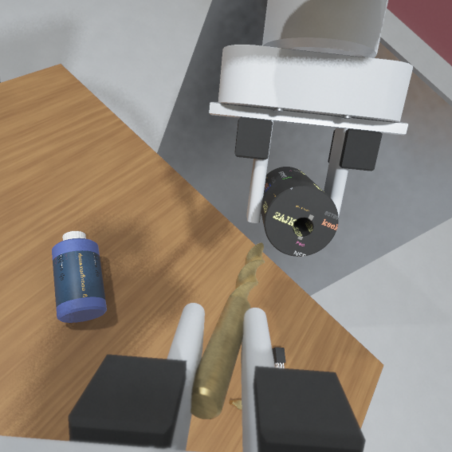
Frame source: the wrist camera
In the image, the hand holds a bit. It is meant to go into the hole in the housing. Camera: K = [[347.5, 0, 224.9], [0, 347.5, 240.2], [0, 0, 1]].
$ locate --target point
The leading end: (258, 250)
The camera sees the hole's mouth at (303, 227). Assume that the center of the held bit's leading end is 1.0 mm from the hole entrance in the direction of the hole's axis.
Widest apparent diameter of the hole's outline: 21 px
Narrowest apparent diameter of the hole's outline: 19 px
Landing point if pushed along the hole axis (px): (258, 250)
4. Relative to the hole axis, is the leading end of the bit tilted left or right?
Right
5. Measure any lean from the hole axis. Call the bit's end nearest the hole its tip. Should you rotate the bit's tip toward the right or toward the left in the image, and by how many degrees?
Toward the left, 9°
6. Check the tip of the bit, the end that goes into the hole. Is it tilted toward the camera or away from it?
Away from it
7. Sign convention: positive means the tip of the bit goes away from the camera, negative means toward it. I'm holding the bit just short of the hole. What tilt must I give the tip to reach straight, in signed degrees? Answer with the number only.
-4
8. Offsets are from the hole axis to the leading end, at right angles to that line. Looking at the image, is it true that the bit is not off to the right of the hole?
Yes
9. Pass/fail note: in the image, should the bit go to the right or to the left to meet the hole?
To the right
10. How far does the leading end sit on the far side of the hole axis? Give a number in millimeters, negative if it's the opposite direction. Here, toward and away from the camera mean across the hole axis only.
4
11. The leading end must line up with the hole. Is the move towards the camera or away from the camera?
Towards
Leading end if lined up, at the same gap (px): (303, 227)
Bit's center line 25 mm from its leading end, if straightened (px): (261, 271)
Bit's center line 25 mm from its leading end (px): (251, 270)
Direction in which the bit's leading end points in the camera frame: [0.21, -0.32, 0.92]
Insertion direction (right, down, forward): [0.04, -0.34, 0.94]
